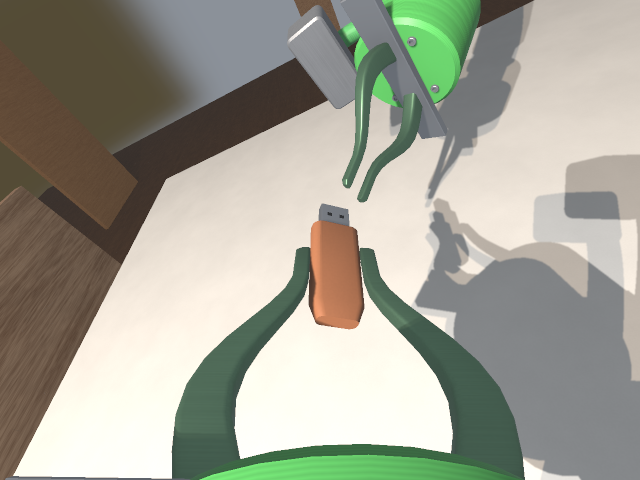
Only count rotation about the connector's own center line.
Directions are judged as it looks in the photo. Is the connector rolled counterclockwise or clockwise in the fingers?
clockwise
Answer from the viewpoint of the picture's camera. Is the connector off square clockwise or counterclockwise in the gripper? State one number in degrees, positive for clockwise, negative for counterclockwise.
17
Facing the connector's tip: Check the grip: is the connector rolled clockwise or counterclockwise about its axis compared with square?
counterclockwise
